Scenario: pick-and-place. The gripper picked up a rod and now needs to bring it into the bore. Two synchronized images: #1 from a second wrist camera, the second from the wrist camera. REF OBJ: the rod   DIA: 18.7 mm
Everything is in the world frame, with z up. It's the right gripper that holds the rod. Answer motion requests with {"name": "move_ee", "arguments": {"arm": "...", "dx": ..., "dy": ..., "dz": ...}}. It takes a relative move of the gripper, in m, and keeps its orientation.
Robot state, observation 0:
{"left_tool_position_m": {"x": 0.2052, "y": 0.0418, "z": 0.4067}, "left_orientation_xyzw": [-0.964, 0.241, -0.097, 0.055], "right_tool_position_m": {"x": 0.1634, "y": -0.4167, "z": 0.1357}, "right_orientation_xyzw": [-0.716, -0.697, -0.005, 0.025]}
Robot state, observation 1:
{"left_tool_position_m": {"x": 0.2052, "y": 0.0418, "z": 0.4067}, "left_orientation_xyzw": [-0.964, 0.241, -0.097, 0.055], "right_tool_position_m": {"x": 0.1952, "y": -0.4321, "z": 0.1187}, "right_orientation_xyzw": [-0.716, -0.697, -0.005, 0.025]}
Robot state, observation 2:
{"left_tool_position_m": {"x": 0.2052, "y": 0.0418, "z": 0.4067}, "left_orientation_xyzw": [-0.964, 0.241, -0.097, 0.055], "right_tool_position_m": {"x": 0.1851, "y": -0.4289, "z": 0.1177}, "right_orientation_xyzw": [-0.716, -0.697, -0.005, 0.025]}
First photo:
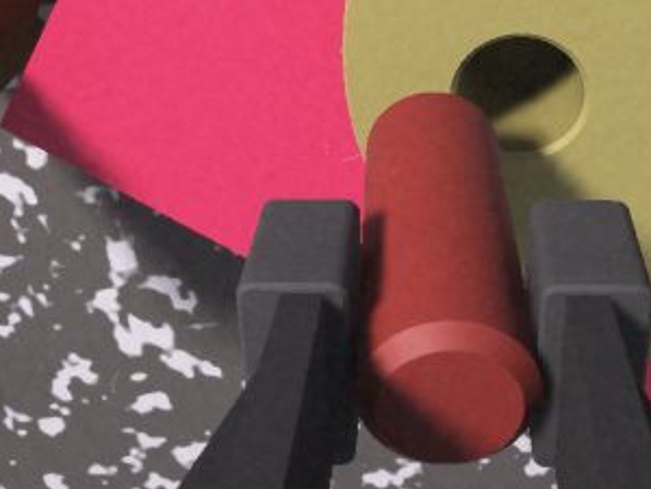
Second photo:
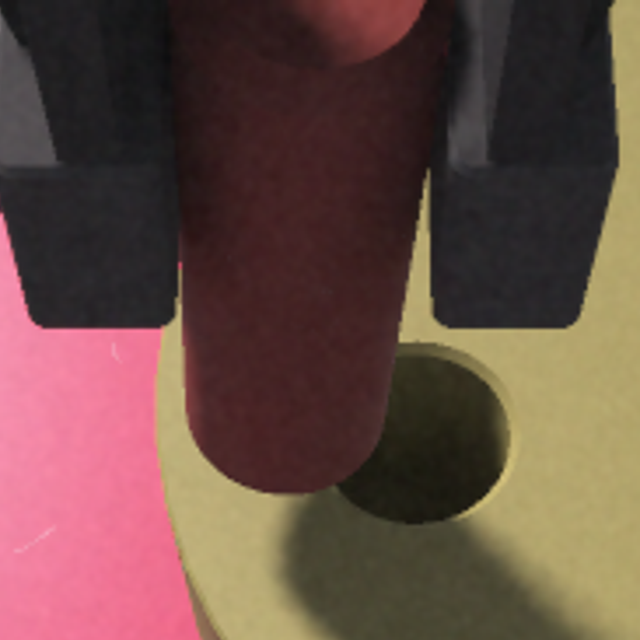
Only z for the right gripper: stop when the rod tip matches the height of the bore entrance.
{"name": "move_ee", "arguments": {"arm": "right", "dx": 0.0000, "dy": 0.0000, "dz": -0.0092}}
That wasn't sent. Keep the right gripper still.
{"name": "move_ee", "arguments": {"arm": "right", "dx": 0.0000, "dy": 0.0000, "dz": 0.0000}}
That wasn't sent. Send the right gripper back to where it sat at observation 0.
{"name": "move_ee", "arguments": {"arm": "right", "dx": -0.0217, "dy": 0.0122, "dz": 0.0180}}
